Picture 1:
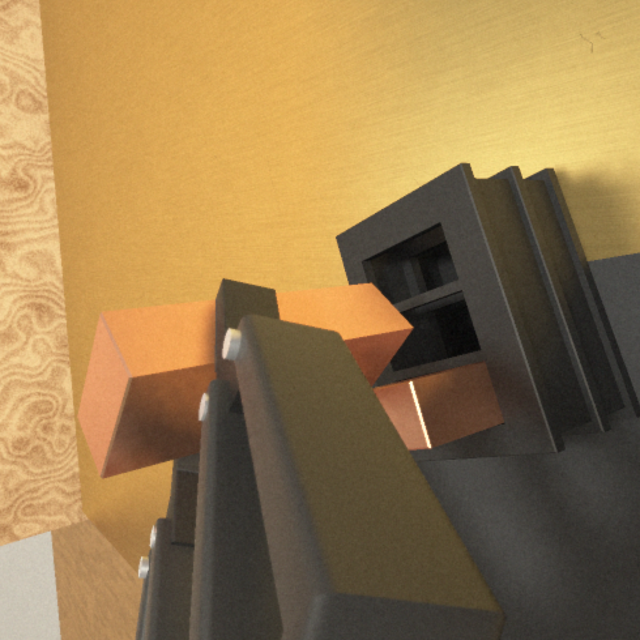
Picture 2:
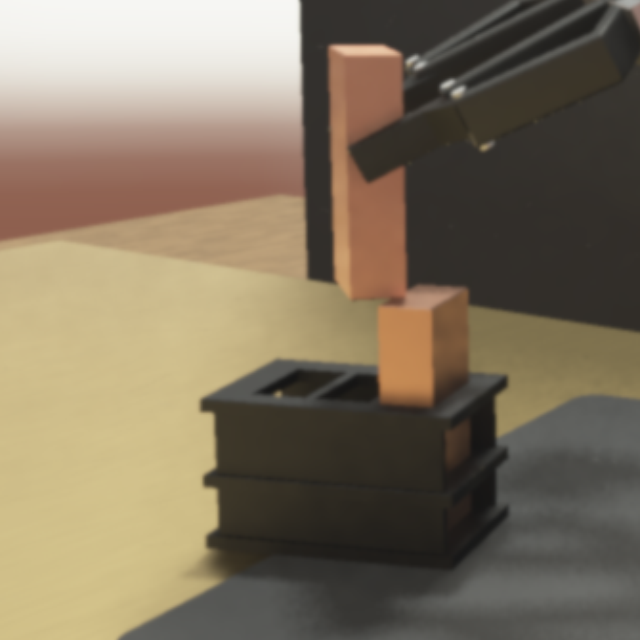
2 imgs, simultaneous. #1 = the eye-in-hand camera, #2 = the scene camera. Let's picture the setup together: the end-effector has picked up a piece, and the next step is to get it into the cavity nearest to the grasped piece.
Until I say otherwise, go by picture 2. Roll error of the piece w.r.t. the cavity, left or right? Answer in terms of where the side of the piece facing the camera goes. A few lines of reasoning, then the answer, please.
Across its tip, its midline runs from [344, 290] to [395, 287]
Matched to the cavity, that would run from [345, 287] to [394, 290]
So it's rolled about 31° right
So: Right
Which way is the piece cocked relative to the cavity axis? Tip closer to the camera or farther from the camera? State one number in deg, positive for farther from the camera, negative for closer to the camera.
0
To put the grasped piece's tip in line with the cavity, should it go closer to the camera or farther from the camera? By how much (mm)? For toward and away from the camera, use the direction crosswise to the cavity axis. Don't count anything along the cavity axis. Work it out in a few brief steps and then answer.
Picture 2: tip at [370, 289], cavity at [363, 387]
Picture 1: tip at [364, 348], cavity at [425, 333]
Let g be the gap along the axis, d the offset away from picture 2's camera, and s the offset to the right in picture 2
s ≈ 2.9 mm
In picture 2 it looks 31.0 mm out along the axis: 0.97 g + 0.25 d = 31.0
In picture 1 it looks 16.2 mm out along the axis: 0.63 g - 0.69 d - 0.36 s = 16.2
Solving: g = 31.1 mm, d = 3.4 mm
So: 3.4 mm closer
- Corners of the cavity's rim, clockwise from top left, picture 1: [378, 320], [462, 289], [481, 350], [393, 371]
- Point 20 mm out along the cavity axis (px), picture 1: [380, 342]
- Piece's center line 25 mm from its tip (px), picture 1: [292, 362]
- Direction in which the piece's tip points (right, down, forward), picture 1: [0.85, -0.10, 0.52]
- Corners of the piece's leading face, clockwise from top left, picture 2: [336, 280], [387, 278], [404, 297], [351, 300]
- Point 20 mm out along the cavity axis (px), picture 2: [361, 326]
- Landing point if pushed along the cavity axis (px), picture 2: [372, 384]
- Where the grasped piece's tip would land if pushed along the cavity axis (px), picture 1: [437, 334]
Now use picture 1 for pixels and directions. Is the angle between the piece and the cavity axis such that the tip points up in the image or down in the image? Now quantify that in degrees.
0 deg
